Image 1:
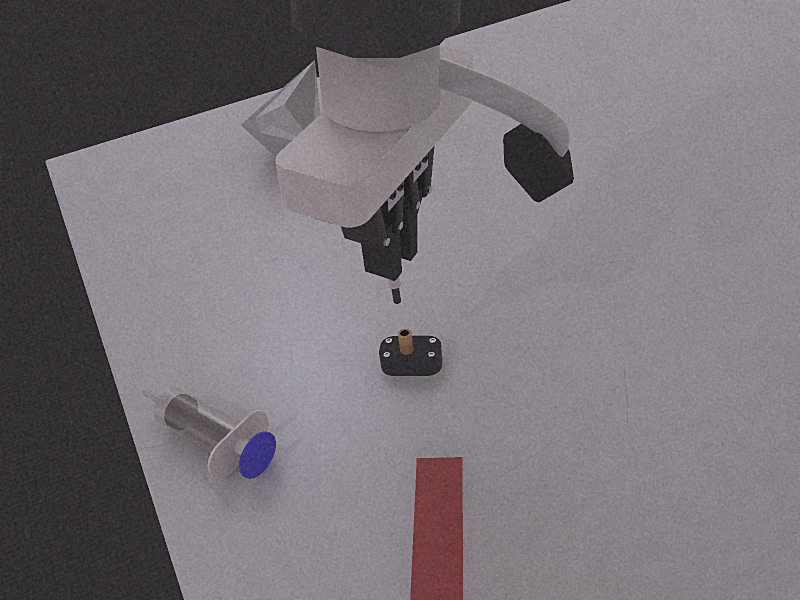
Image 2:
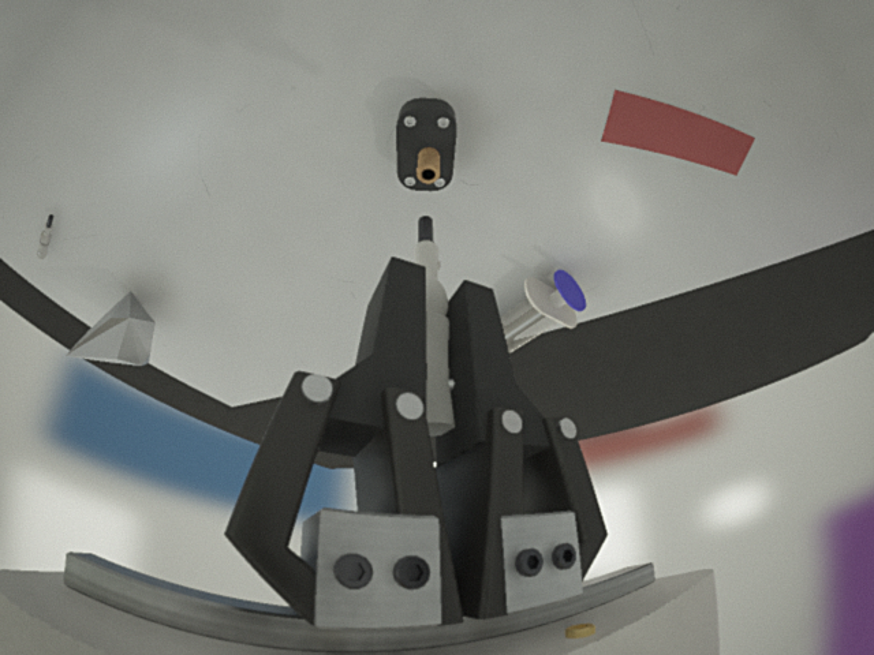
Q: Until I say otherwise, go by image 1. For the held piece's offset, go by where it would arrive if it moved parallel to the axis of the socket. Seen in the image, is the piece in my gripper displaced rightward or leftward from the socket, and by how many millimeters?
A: Leftward, 1.8 mm

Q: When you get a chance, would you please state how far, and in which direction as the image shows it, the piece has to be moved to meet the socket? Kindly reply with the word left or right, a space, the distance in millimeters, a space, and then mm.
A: right 1.8 mm

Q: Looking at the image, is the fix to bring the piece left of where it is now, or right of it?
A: The fix is to bring it right.

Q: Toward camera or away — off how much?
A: 0.8 mm away from the camera.

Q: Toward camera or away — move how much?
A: 0.8 mm toward the camera.

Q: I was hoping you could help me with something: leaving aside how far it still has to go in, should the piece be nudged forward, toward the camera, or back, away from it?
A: forward
